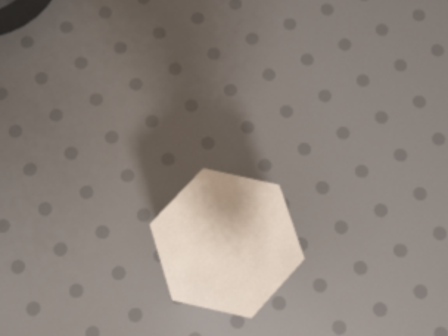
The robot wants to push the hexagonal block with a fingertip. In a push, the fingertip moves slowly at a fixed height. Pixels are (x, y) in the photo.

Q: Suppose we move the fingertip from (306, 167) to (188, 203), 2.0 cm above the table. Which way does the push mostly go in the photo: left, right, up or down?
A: left

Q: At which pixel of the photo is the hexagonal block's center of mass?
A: (224, 248)

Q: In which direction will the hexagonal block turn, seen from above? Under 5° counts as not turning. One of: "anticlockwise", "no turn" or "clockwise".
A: anticlockwise
